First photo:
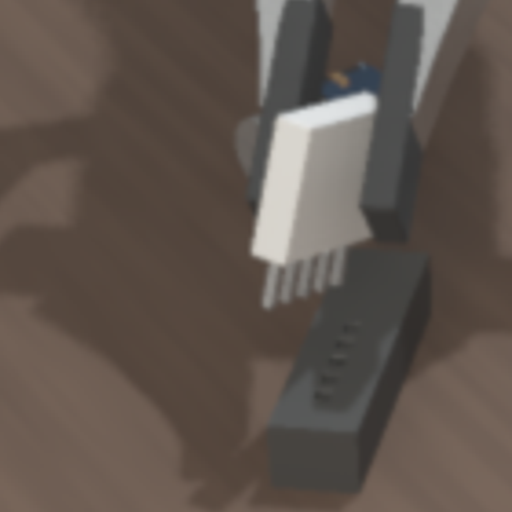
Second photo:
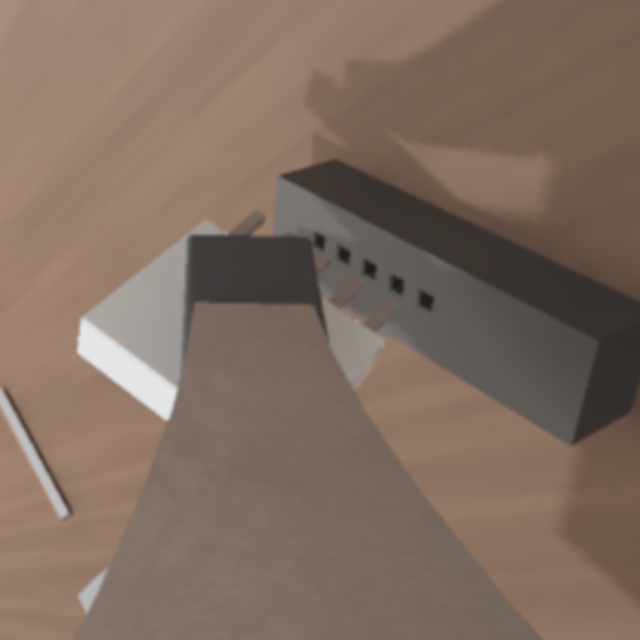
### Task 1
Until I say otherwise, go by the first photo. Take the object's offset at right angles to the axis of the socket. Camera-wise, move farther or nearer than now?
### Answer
Nearer

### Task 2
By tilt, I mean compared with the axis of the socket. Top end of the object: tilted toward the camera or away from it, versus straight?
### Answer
Away

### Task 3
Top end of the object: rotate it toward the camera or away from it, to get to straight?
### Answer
Toward

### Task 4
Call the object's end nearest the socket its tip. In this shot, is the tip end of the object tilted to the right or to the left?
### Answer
It's tilted to the left.

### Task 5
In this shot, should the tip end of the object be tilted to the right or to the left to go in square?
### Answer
It should be tilted to the right.

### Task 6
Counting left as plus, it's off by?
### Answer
4.9 mm

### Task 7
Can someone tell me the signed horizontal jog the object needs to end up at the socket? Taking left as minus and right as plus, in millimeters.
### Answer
+4.9 mm
